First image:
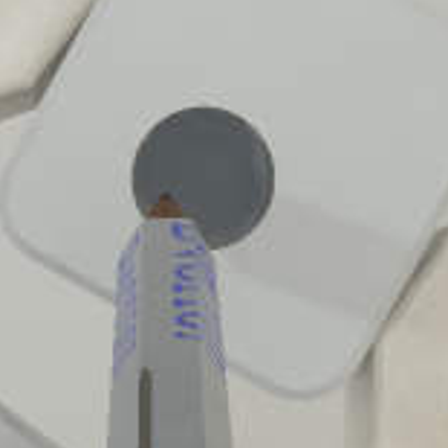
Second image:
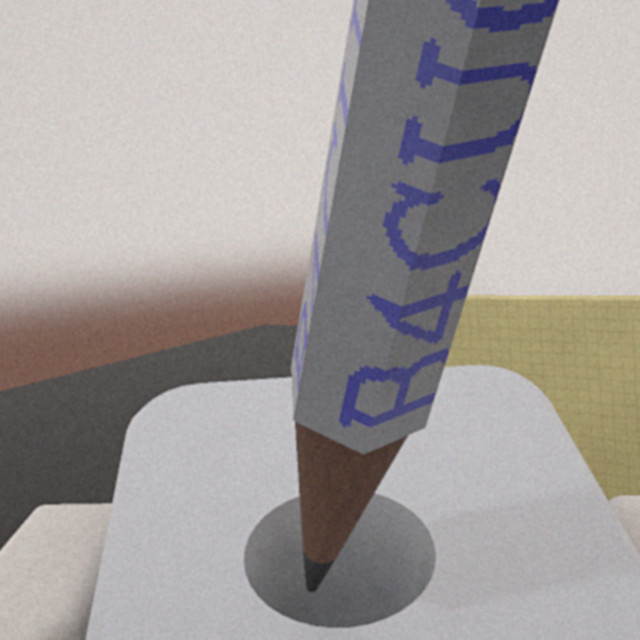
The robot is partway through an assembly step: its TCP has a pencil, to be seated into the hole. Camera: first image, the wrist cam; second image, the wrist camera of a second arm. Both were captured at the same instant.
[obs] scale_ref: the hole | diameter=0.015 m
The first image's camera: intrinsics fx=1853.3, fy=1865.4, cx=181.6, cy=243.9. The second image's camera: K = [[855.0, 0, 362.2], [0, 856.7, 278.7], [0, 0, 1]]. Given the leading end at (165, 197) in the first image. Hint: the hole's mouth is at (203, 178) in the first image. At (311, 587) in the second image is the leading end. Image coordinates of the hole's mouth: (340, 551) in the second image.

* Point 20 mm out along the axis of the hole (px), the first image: (204, 183)
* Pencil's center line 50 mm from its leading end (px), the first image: (168, 382)
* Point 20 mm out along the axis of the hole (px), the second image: (337, 326)
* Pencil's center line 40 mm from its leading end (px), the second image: (430, 88)
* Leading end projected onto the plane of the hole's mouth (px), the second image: (311, 589)
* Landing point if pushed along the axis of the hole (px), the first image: (165, 197)
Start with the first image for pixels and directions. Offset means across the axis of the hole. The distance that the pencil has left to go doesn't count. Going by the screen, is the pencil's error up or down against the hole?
The error is down on the screen.
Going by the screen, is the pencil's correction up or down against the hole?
The correction is up on the screen.
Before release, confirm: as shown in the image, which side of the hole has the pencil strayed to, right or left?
Left
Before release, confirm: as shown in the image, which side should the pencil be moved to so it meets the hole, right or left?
Right
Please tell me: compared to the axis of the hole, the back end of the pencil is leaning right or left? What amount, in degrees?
Right, 1°
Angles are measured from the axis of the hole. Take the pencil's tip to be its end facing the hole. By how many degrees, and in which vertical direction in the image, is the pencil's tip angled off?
15° up
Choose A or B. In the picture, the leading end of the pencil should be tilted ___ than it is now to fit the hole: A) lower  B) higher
A
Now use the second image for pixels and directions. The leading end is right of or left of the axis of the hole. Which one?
Left
